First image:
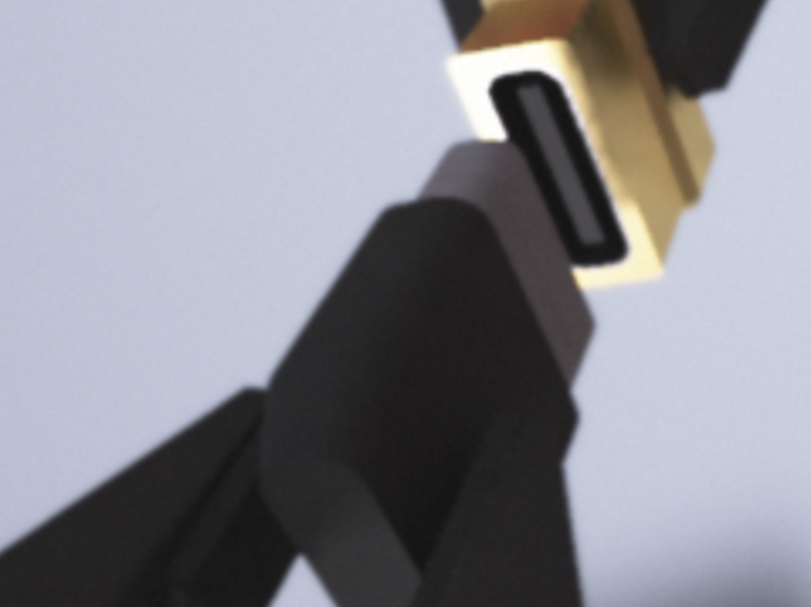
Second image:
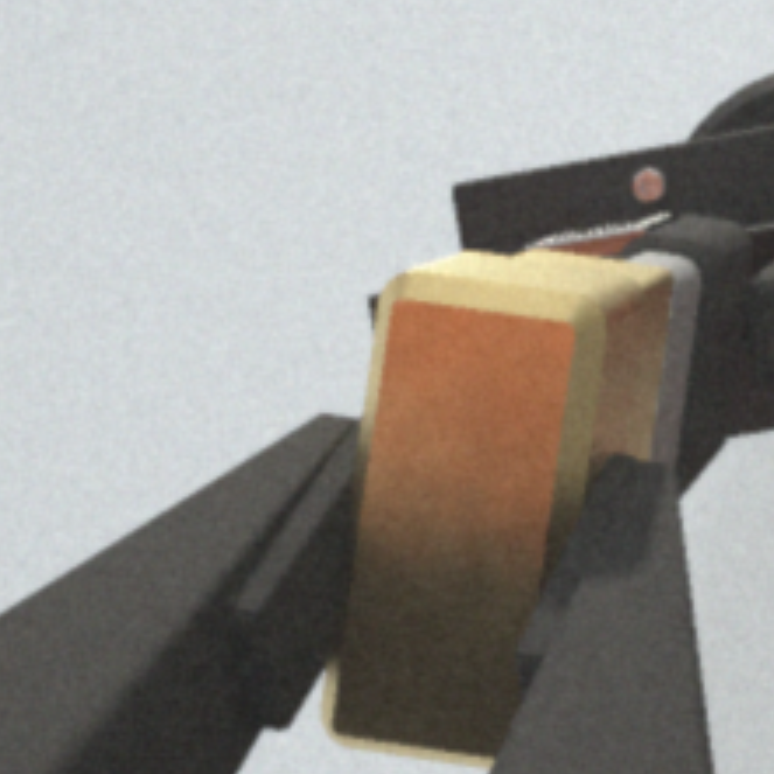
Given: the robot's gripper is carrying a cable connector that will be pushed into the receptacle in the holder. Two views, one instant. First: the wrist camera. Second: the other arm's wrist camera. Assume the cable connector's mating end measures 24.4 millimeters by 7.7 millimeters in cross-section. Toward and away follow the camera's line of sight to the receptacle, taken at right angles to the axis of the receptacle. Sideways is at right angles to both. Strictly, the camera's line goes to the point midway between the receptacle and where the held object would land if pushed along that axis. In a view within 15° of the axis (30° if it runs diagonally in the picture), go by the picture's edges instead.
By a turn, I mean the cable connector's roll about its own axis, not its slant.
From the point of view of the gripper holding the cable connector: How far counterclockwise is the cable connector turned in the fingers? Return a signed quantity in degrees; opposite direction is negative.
18
